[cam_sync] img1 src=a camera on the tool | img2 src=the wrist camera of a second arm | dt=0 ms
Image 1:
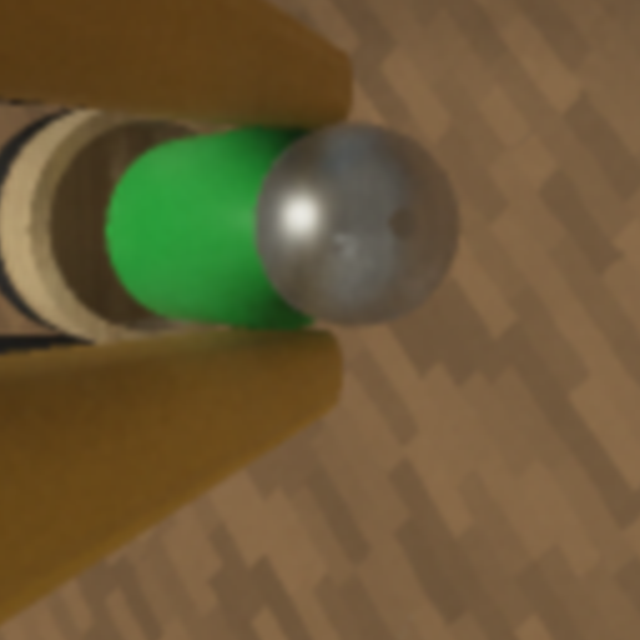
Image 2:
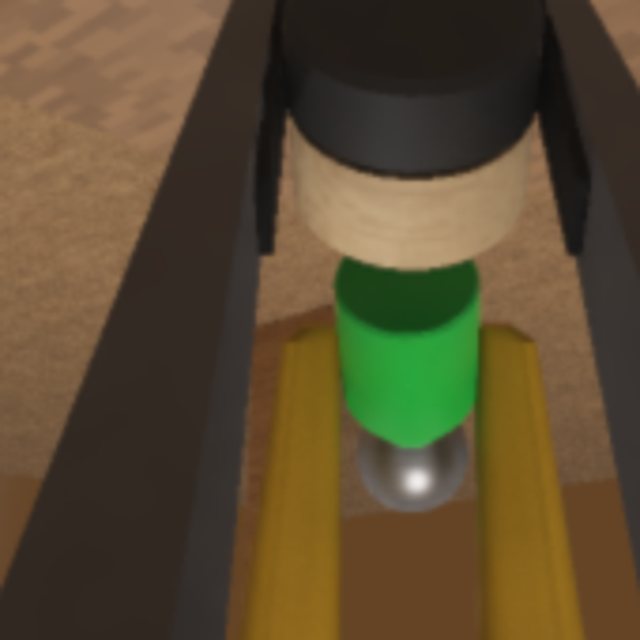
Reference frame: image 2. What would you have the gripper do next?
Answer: It's lined up and straight, so guide it straight in.
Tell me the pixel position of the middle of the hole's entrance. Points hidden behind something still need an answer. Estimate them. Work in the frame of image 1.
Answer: x=152, y=225
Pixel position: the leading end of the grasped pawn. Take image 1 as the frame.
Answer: x=193, y=230
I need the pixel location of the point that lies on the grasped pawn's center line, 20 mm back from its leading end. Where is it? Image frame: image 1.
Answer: x=277, y=227
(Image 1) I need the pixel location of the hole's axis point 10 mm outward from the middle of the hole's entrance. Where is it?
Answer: x=186, y=228
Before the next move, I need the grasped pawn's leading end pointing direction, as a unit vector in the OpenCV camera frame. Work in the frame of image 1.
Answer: [-0.37, 0.01, 0.93]
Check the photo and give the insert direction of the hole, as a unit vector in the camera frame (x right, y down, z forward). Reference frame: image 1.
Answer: [-0.37, -0.02, 0.93]
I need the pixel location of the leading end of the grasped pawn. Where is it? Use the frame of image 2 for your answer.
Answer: x=406, y=278
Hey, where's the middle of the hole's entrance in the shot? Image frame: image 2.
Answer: x=409, y=180
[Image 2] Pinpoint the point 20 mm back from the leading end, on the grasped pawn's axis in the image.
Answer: x=409, y=382
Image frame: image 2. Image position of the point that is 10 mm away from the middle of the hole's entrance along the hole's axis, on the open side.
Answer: x=408, y=243
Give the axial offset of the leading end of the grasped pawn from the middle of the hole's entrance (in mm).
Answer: 14.9
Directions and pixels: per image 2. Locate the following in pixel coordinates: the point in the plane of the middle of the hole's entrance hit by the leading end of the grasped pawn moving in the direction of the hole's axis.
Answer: x=408, y=187
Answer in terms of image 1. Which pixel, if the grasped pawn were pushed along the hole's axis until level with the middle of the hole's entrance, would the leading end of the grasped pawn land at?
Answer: x=142, y=226
